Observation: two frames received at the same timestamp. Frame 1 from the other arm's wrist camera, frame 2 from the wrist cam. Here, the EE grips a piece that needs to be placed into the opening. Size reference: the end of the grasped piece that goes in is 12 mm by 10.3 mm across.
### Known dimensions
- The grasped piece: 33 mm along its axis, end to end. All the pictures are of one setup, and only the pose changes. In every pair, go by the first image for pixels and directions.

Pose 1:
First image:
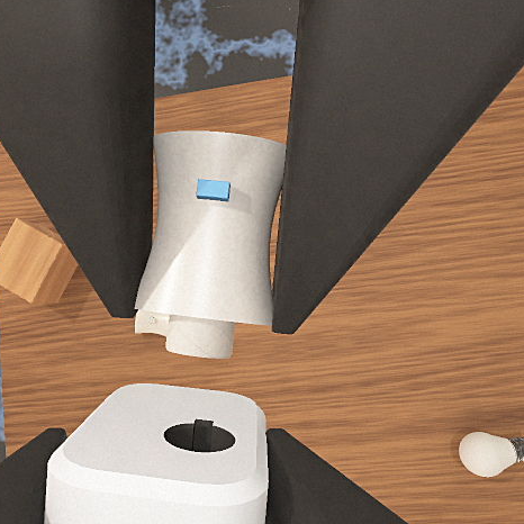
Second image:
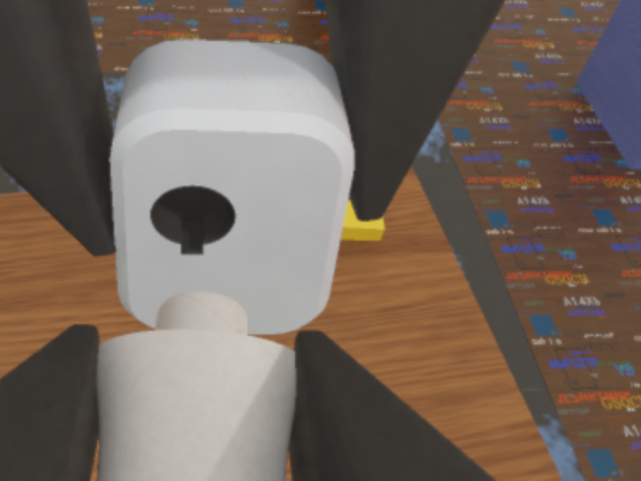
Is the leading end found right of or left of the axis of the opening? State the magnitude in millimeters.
left, 1.2 mm

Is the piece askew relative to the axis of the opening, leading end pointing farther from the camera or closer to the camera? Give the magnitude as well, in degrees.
closer, 7.2 degrees

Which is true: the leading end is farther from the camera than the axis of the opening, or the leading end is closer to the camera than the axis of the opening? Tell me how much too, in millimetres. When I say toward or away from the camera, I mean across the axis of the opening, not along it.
farther, 4.1 mm
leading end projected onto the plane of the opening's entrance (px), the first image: [192, 425]

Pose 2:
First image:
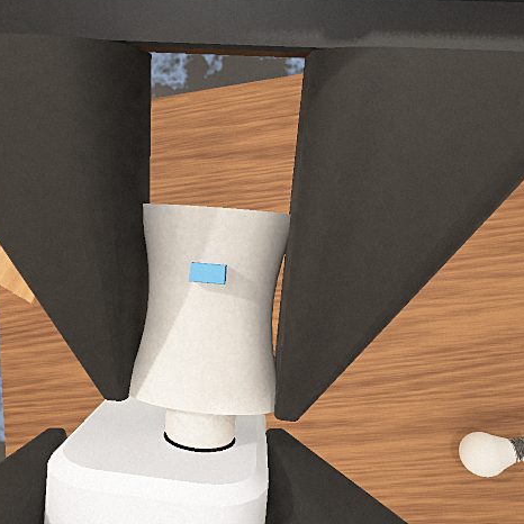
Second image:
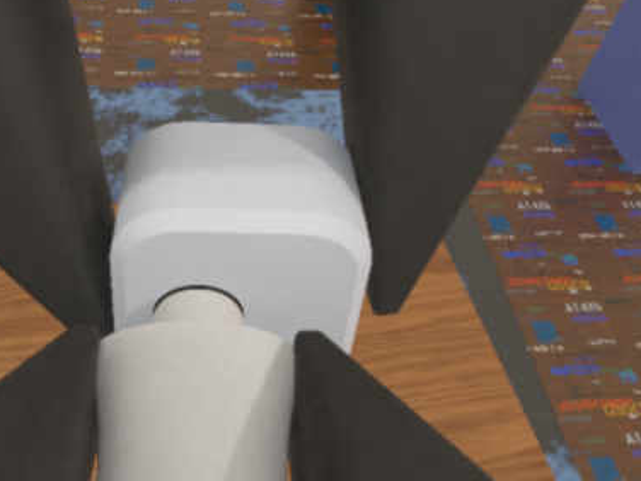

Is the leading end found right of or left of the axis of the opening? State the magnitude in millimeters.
0.0 mm

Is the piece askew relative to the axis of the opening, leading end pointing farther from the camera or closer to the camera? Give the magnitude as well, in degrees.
0.0 degrees

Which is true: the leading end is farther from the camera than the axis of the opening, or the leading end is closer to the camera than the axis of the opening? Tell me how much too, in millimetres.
0.0 mm
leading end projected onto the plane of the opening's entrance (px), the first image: [199, 436]

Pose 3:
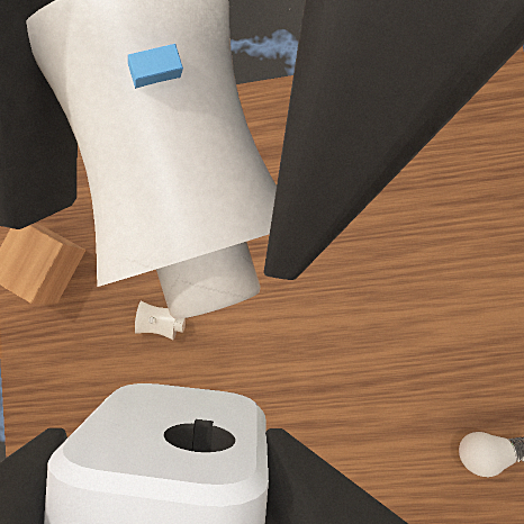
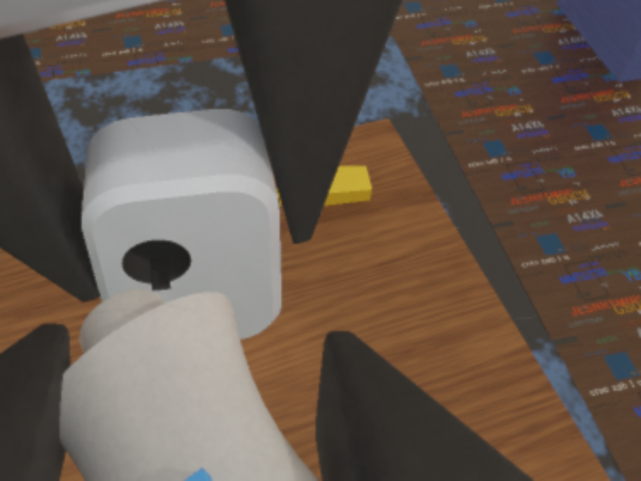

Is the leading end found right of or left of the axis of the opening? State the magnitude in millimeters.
right, 0.8 mm

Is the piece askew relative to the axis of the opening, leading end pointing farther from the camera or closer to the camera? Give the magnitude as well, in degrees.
closer, 0.6 degrees

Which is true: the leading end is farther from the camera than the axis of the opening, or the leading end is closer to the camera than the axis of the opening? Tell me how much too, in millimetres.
closer, 18.2 mm
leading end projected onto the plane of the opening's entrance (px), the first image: [200, 502]

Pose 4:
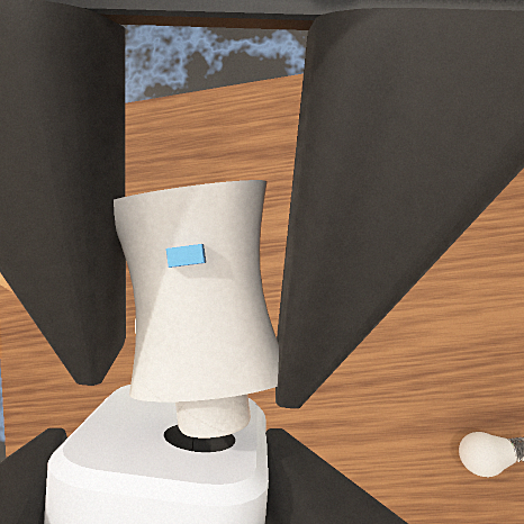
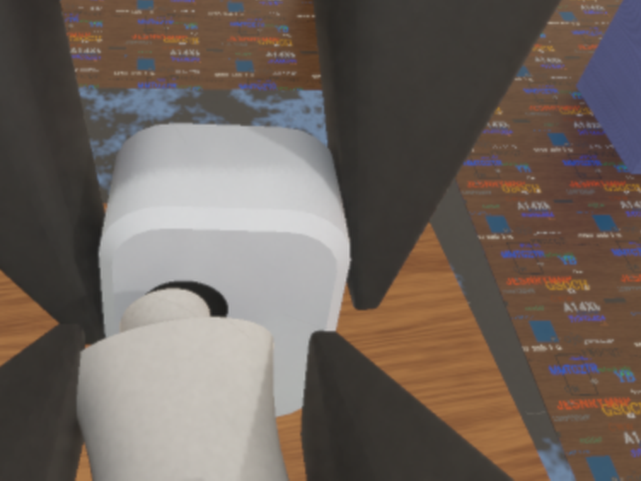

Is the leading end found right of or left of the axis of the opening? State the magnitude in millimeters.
right, 2.1 mm

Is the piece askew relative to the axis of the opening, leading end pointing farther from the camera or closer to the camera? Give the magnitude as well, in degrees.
closer, 1.1 degrees

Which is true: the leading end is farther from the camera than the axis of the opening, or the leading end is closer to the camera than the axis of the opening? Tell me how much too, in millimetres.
closer, 2.6 mm
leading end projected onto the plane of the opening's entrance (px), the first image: [213, 445]

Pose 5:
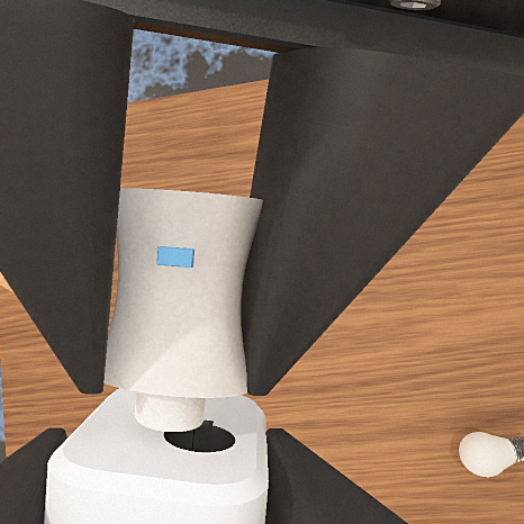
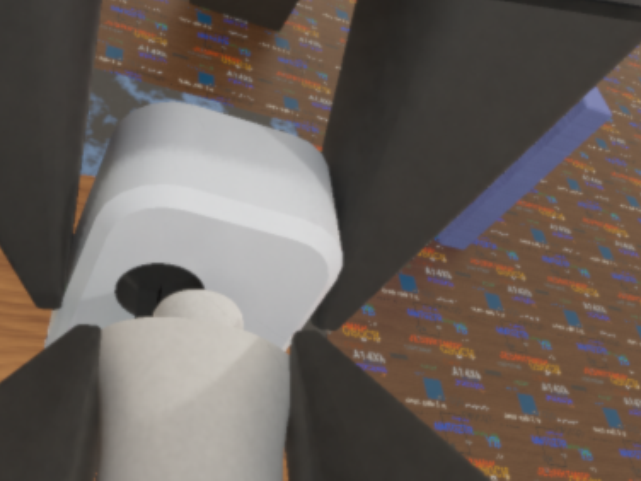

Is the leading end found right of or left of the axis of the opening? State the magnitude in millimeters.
left, 4.6 mm

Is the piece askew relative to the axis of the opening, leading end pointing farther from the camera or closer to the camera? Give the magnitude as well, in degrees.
0.0 degrees

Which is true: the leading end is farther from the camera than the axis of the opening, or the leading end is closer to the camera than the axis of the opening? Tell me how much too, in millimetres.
farther, 0.4 mm
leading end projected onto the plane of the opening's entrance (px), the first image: [168, 433]

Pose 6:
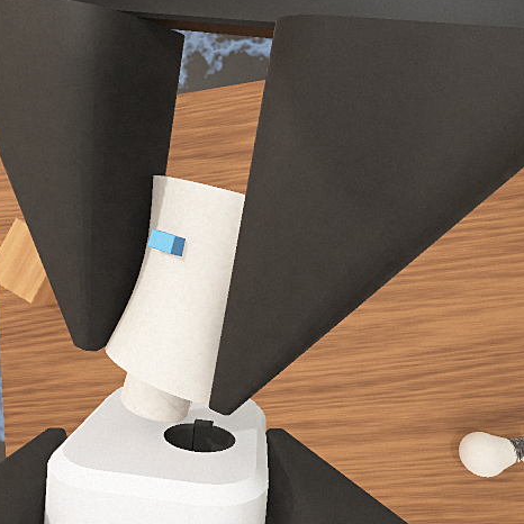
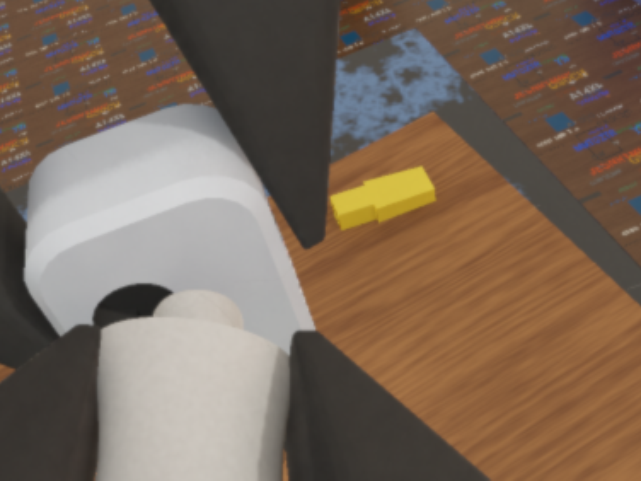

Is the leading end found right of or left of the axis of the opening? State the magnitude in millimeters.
left, 7.1 mm

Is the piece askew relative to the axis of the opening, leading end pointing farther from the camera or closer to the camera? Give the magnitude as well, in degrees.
farther, 1.6 degrees

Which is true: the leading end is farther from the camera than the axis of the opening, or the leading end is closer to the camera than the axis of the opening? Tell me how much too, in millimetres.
farther, 0.8 mm
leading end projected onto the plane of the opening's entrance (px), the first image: [151, 431]
